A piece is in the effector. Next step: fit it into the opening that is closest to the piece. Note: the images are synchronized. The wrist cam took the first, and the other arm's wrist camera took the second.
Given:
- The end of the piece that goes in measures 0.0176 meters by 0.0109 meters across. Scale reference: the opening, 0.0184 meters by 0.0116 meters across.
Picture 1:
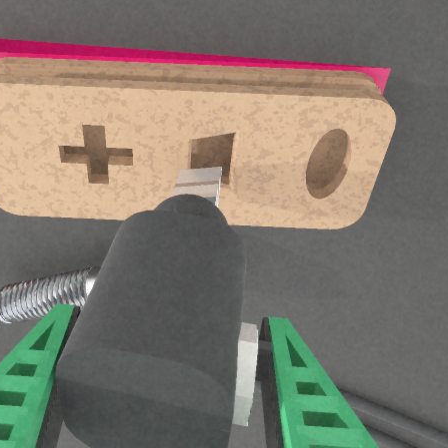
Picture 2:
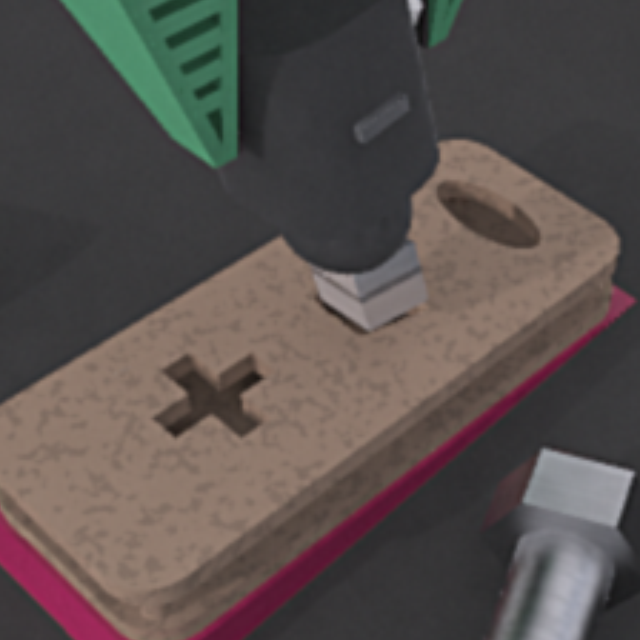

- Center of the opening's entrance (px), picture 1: (211, 160)
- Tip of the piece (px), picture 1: (199, 189)
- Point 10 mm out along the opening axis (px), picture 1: (212, 184)
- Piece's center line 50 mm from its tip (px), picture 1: (158, 349)
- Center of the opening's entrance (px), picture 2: (361, 297)
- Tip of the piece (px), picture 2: (369, 297)
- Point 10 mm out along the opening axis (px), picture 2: (359, 254)
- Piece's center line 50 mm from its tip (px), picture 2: (297, 53)
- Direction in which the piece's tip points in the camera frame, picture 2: [0.10, 0.63, 0.77]
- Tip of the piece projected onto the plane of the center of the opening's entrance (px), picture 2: (370, 322)
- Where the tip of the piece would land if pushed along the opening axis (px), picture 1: (199, 175)
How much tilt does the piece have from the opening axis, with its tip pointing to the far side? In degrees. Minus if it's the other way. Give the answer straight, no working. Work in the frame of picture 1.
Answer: 5.8
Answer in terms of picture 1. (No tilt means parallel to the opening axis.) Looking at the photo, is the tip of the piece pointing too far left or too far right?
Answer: It's pointing too far right.
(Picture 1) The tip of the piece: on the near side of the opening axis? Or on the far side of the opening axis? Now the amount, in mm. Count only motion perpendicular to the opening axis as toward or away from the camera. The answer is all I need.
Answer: Far side, 5.2 mm
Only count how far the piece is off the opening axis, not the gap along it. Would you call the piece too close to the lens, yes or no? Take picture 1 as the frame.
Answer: No
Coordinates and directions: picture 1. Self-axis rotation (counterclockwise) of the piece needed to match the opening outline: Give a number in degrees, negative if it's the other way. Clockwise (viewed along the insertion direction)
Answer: 0.0
